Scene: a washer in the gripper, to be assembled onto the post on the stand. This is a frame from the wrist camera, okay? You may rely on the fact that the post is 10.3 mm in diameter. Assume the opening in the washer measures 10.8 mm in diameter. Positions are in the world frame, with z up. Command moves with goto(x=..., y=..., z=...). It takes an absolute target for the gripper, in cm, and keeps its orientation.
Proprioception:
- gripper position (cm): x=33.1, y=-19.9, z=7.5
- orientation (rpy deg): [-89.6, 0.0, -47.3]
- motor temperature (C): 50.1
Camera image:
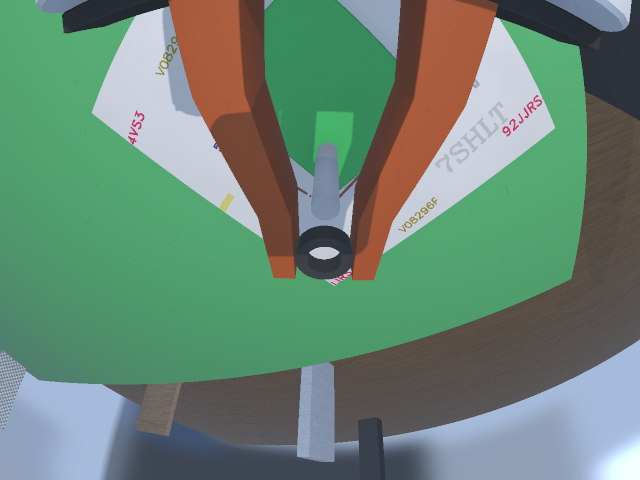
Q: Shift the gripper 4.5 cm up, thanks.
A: goto(x=33.1, y=-19.9, z=12.0)

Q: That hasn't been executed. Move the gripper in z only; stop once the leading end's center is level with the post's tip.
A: goto(x=33.1, y=-19.9, z=5.7)
